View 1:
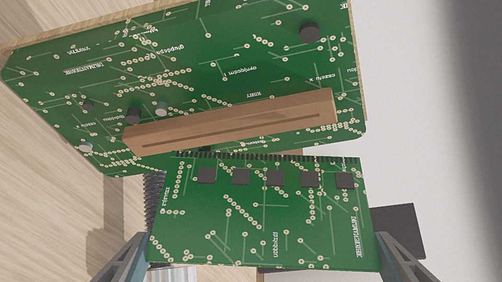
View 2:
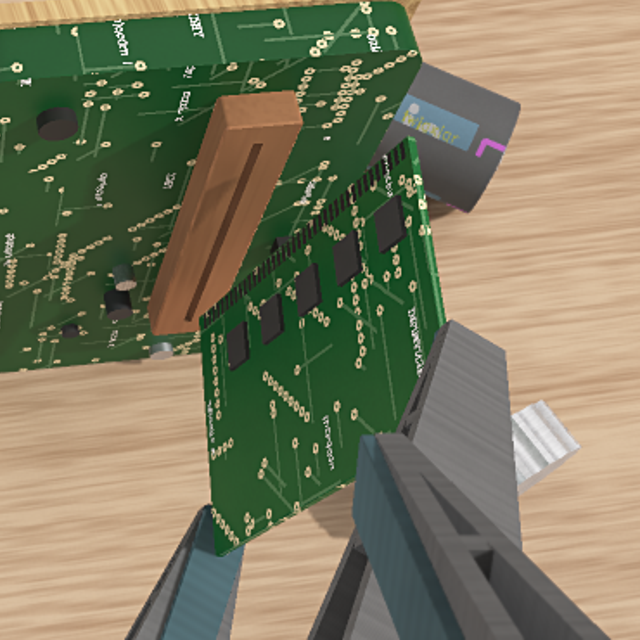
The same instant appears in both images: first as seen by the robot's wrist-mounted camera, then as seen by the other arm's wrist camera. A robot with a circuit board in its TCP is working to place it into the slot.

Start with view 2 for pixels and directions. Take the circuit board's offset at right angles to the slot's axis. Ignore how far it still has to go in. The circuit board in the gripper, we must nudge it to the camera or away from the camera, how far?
Away from the camera, 10.3 mm.
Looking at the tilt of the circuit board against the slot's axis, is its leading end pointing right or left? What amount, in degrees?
7° right
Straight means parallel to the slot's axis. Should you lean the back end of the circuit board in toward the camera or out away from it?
away
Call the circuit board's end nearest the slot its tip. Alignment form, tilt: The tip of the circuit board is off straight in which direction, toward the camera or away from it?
The tip is off straight by 3° away from the camera.
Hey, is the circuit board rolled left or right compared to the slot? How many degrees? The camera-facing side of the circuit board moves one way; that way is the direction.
17° right
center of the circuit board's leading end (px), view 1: (265, 154)
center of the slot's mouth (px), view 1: (225, 131)
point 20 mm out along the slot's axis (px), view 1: (222, 170)
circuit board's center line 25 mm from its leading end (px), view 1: (263, 201)
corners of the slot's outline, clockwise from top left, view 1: (143, 144), (315, 114), (316, 116), (145, 147)
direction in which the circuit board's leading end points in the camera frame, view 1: [0.05, -0.70, 0.71]
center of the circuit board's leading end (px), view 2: (295, 236)
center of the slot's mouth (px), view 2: (218, 243)
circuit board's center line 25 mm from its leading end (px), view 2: (308, 352)
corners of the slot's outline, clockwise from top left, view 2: (251, 148), (261, 147), (192, 319), (184, 319)
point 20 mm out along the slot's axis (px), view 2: (238, 330)
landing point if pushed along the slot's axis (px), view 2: (286, 205)
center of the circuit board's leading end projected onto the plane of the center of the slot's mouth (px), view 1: (265, 141)
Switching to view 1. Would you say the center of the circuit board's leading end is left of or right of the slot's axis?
right
